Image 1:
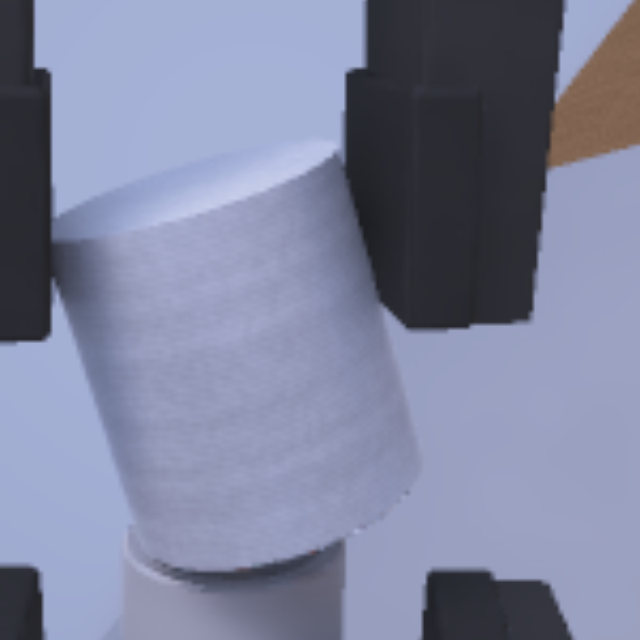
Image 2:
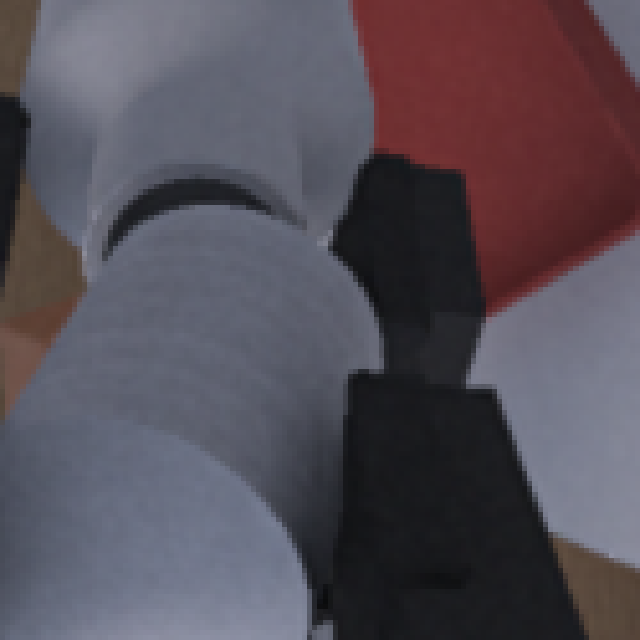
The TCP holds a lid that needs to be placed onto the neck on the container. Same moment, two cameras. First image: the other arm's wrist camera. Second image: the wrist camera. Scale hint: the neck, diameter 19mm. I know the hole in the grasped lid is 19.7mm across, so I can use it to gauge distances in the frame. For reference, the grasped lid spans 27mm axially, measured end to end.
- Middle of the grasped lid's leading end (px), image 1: (280, 492)
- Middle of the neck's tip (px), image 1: (234, 536)
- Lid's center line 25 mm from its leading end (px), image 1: (194, 205)
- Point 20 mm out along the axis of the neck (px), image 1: (237, 308)
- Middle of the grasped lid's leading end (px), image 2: (235, 336)
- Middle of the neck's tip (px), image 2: (196, 258)
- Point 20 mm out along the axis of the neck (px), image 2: (196, 424)
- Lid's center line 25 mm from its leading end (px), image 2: (135, 559)
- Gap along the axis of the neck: 5.3 mm
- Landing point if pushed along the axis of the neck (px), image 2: (233, 296)
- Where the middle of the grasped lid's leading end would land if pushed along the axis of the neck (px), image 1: (279, 553)

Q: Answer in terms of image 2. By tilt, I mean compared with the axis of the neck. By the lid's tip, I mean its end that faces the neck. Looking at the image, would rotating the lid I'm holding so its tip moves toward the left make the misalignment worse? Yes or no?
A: No

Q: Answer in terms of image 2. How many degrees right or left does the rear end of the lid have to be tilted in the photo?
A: 17° right.

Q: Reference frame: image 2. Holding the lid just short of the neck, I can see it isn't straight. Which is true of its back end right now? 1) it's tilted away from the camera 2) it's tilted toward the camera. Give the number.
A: 2

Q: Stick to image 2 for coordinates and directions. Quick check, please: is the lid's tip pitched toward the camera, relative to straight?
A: No

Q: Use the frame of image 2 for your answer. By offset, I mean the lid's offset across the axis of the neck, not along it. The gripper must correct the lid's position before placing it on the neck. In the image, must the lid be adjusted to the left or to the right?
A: To the left

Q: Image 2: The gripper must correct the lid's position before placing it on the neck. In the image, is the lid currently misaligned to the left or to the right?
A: To the right

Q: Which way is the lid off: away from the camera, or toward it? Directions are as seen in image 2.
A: away

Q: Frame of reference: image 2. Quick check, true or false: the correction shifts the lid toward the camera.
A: True

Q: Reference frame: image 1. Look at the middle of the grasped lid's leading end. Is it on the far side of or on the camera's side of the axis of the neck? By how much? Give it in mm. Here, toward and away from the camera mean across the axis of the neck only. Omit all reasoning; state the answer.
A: Camera's side, 3.1 mm

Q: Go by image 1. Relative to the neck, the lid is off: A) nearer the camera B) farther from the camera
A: A
